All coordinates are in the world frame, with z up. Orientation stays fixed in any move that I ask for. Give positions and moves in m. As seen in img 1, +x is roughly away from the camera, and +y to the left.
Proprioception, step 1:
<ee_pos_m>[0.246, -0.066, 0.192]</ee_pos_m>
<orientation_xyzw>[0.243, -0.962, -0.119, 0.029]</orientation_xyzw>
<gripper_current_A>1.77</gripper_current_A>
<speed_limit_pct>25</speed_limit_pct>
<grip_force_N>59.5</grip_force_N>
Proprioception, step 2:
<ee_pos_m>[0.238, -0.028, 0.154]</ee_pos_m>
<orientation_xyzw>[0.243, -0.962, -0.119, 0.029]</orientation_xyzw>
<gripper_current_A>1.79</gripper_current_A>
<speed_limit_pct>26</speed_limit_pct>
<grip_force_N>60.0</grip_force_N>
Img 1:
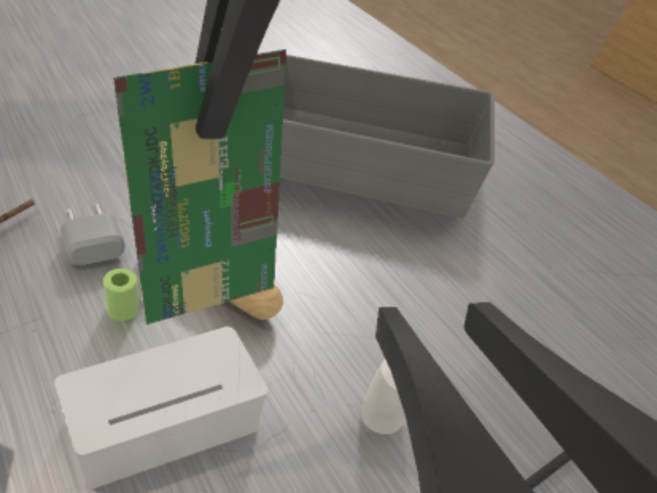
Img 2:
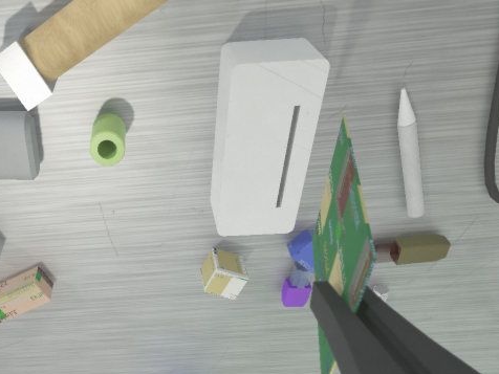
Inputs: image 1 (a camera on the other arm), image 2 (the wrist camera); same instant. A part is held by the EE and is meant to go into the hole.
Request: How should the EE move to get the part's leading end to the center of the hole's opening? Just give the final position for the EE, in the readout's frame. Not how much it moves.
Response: [0.228, -0.012, 0.095]
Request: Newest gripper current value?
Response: 1.79 A
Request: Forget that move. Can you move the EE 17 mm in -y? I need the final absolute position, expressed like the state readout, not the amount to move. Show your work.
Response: Now at [0.238, -0.028, 0.154]
Move by [0.000, -0.017, 0.000]
x: 0.238 + 0.000 = 0.238
y: -0.028 - 0.017 = -0.045
z: 0.154 + 0.000 = 0.154
So: [0.238, -0.045, 0.154]
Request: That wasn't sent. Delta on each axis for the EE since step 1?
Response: [-0.008, 0.038, -0.038]
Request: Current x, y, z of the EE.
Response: [0.238, -0.028, 0.154]
